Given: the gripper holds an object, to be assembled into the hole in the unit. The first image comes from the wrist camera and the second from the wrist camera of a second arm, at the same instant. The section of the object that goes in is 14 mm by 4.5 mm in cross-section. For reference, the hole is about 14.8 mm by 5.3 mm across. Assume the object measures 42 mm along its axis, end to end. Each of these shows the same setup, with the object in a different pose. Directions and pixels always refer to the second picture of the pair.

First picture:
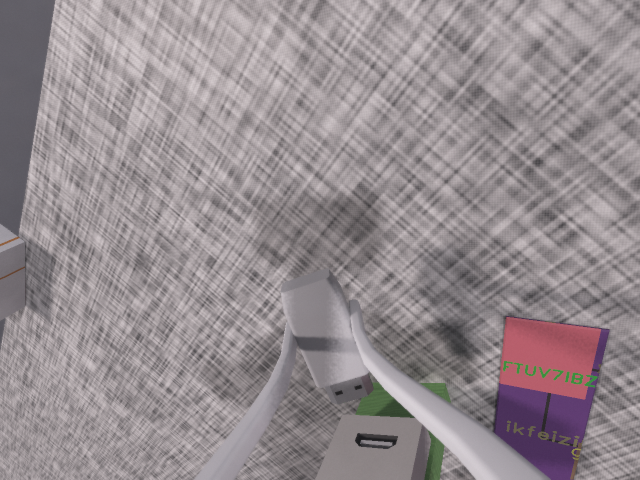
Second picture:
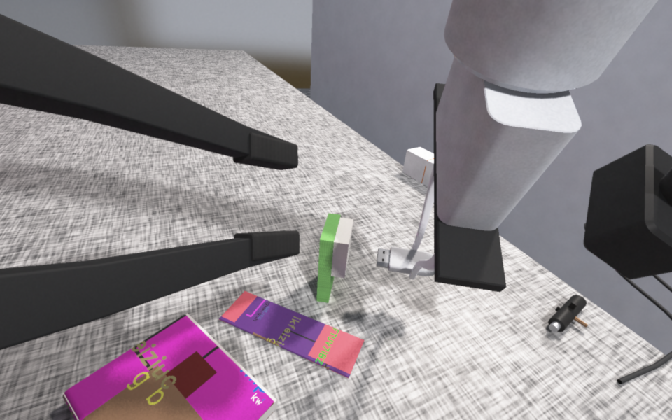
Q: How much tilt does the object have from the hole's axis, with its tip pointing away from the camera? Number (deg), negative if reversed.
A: 0
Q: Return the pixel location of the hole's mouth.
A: (348, 254)

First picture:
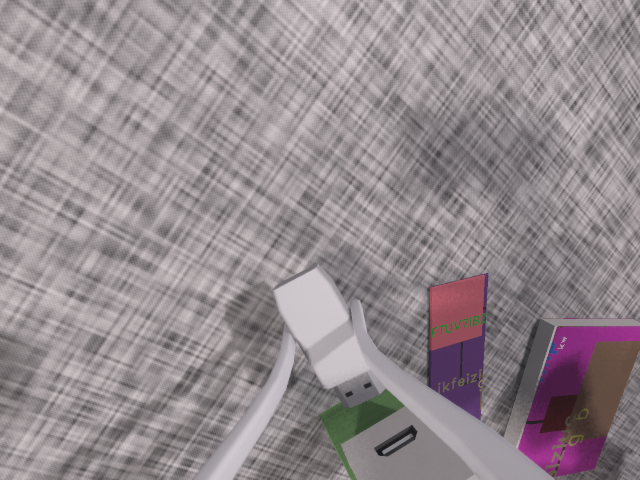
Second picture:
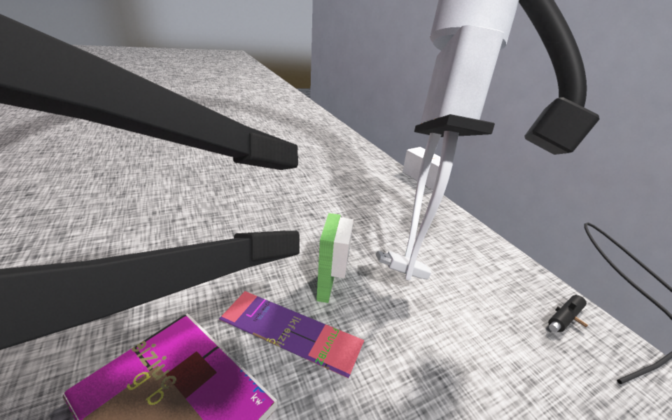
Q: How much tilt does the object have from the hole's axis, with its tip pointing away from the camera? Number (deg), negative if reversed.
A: -16
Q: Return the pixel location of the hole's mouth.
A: (348, 254)
